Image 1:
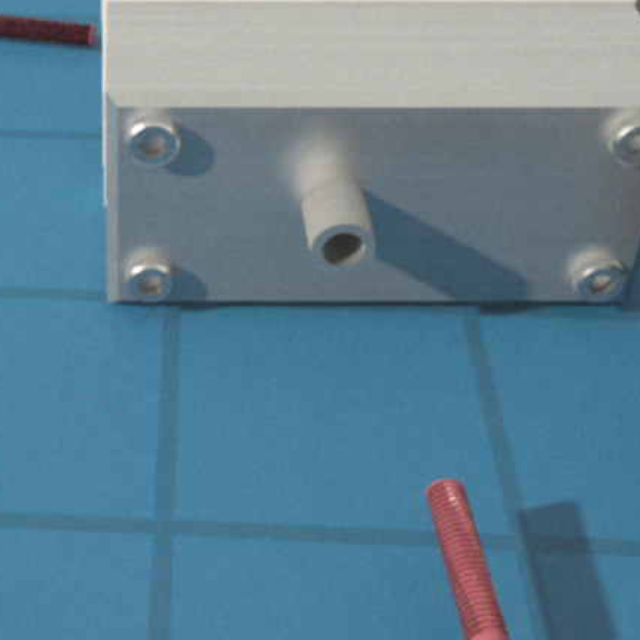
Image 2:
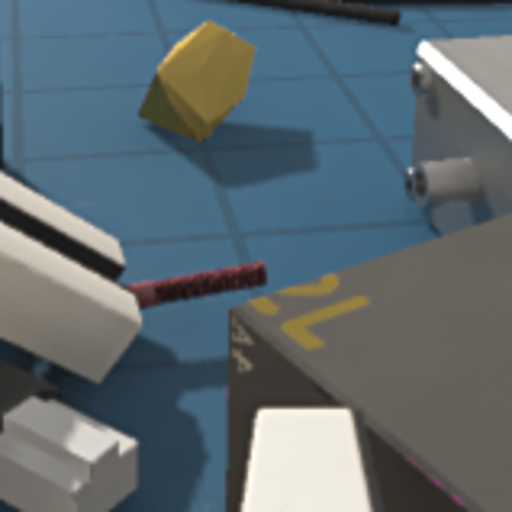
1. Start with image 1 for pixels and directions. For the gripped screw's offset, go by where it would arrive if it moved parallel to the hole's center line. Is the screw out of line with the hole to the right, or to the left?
right
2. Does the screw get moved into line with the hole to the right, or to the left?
left
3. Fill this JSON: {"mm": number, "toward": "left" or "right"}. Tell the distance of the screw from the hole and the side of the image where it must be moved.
{"mm": 4.5, "toward": "left"}
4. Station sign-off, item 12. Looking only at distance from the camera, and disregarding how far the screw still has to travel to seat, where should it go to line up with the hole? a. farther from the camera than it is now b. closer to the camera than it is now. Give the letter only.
b
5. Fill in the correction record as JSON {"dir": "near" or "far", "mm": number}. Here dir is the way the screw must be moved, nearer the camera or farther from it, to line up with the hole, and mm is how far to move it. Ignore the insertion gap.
{"dir": "near", "mm": 10.6}
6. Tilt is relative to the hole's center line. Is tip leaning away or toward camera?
toward
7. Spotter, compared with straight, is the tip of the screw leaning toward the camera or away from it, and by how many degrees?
Toward the camera, 4°
